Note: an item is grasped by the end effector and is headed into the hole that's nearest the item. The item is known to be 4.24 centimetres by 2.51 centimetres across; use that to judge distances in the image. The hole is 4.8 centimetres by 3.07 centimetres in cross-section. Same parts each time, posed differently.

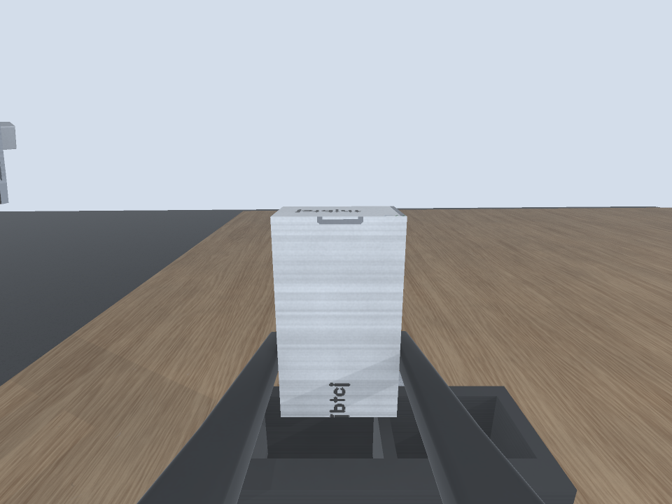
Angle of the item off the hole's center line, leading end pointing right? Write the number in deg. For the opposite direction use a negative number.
-0.2
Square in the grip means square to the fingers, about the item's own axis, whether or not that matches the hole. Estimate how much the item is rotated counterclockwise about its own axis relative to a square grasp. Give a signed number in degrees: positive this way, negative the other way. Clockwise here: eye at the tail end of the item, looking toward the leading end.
0.0
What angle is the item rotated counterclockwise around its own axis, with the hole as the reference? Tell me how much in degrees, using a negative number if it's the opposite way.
0.0
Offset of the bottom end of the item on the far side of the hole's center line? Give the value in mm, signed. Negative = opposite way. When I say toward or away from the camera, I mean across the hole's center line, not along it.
6.7
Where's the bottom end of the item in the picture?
(338, 394)

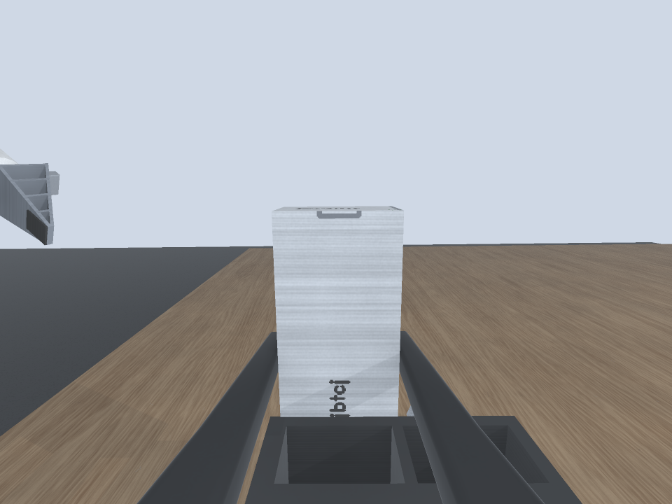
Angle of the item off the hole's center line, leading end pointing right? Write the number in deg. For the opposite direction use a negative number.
0.0
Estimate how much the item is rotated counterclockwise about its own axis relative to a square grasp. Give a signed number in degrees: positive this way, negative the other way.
0.0
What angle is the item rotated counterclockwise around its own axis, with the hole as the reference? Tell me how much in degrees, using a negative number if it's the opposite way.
0.0
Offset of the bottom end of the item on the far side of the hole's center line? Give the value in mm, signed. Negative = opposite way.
0.0
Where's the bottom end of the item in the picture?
(338, 395)

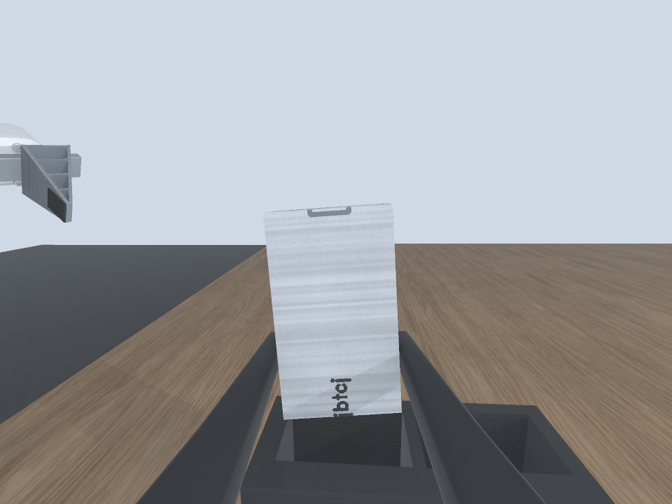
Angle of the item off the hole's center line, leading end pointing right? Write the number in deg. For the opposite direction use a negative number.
3.5
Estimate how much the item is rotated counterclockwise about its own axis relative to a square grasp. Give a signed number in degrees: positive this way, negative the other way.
-0.1
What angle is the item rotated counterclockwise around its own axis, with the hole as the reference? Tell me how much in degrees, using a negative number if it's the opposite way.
3.9
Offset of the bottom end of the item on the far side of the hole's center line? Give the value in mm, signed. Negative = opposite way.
3.1
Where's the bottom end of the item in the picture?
(342, 396)

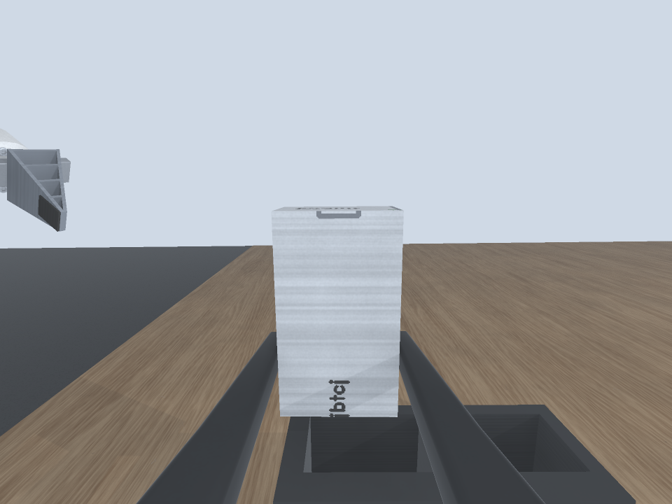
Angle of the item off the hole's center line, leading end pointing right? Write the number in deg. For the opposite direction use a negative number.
0.0
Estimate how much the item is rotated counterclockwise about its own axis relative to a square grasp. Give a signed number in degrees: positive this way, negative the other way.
-0.8
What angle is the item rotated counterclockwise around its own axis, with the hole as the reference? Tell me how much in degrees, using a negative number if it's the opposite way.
-0.8
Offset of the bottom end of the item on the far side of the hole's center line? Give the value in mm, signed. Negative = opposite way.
2.9
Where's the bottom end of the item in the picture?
(338, 395)

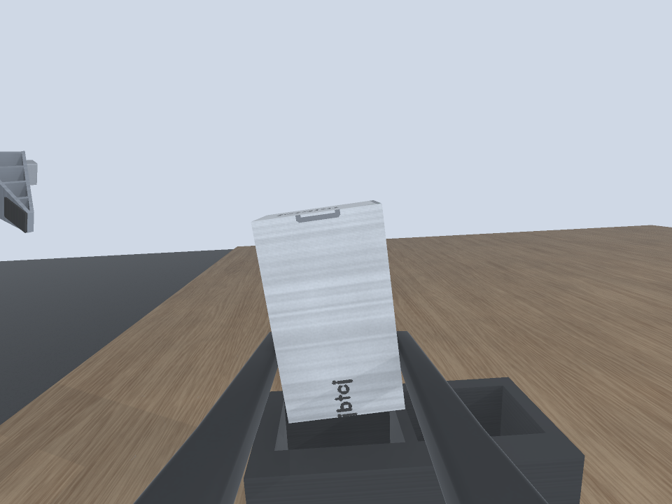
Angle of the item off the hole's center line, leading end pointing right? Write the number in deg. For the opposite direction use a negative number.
5.5
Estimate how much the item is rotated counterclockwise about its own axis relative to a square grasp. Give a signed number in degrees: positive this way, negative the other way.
0.0
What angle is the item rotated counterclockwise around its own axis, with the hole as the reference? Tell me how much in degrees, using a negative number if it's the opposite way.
-2.4
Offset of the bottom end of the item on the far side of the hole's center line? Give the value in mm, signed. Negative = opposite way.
-2.4
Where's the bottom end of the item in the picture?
(345, 395)

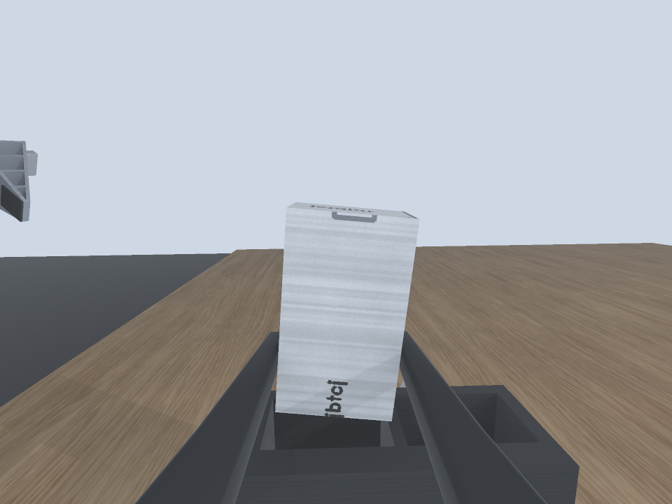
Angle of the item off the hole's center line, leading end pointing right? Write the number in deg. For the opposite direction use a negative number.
-5.3
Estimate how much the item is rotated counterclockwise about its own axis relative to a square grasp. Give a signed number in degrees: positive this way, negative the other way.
-0.1
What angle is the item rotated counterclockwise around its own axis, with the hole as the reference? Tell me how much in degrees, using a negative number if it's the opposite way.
-1.9
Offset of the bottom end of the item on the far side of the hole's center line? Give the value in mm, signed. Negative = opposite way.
1.1
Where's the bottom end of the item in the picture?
(333, 395)

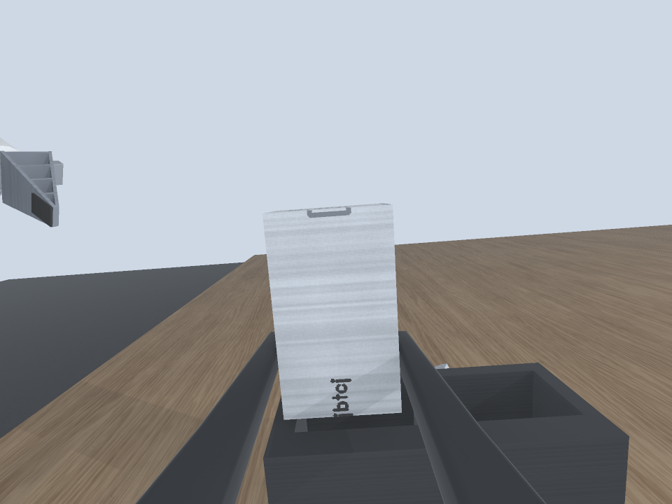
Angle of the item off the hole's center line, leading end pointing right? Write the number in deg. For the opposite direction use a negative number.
-0.1
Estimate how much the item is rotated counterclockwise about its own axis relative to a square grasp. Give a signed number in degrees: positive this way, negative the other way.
-0.1
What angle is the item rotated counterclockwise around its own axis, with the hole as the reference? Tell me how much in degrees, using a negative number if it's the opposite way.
0.0
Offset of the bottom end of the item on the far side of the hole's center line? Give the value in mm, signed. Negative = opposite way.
0.3
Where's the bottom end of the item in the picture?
(342, 396)

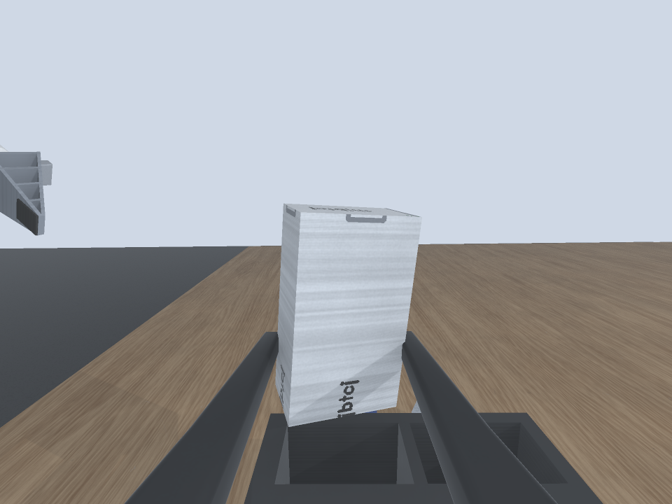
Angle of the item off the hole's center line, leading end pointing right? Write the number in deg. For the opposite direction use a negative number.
-5.0
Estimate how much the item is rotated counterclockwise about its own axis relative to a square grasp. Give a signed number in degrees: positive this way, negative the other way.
20.4
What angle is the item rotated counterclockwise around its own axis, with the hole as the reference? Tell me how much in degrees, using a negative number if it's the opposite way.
20.5
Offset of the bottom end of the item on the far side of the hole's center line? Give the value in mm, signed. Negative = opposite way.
7.3
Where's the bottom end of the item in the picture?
(334, 395)
